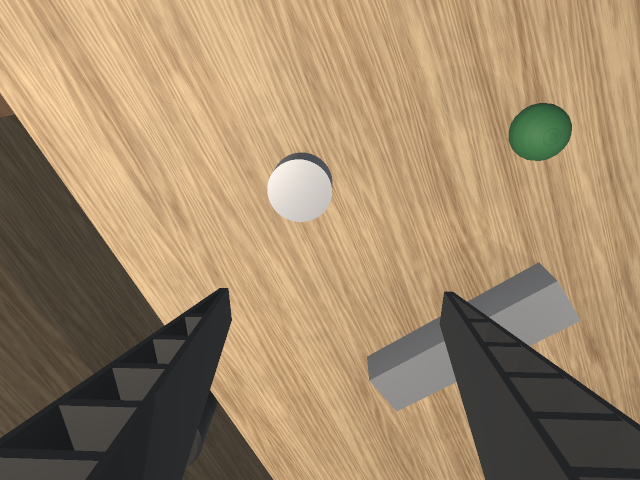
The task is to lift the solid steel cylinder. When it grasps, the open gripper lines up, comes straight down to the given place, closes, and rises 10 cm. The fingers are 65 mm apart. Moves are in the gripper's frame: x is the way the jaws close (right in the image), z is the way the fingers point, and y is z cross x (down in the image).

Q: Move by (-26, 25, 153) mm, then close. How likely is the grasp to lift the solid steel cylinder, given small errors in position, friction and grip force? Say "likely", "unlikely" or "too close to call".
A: too close to call

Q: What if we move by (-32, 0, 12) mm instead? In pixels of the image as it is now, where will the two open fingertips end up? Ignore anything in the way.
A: (146, 283) and (337, 286)

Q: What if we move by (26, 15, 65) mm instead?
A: (321, 256) and (461, 258)

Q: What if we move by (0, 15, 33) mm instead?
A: (253, 290) and (417, 292)

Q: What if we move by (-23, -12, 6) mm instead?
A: (159, 261) and (366, 264)

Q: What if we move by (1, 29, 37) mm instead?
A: (260, 315) and (414, 317)

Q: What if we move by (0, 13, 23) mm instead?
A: (248, 298) and (423, 301)

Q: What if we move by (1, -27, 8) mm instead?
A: (230, 214) and (448, 216)

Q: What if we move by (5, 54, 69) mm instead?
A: (281, 320) and (407, 322)
